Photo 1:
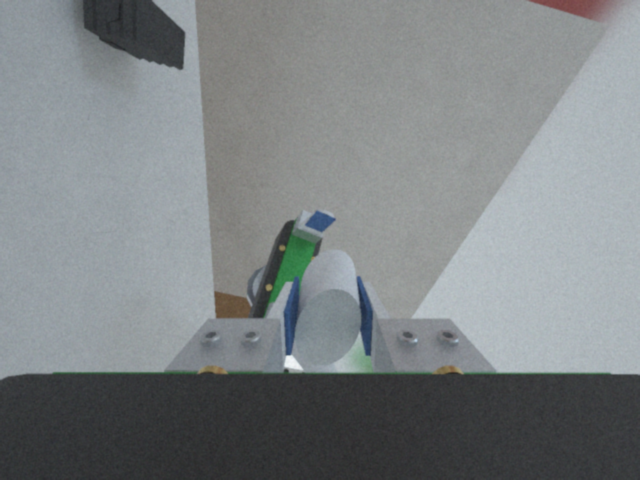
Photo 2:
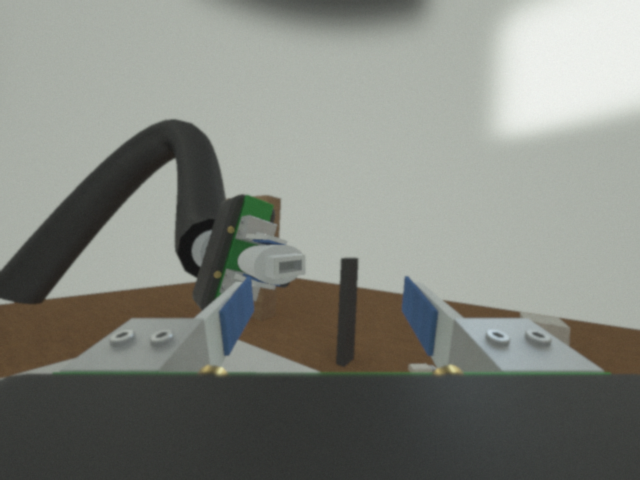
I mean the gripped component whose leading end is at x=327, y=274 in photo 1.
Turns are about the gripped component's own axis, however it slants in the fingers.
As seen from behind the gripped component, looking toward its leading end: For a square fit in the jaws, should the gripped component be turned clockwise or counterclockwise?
Counterclockwise
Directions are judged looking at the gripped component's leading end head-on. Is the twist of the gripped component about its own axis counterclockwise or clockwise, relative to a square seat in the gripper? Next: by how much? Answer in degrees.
18 degrees counterclockwise
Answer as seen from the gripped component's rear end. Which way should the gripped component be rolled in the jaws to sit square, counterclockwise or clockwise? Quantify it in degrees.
18 degrees counterclockwise
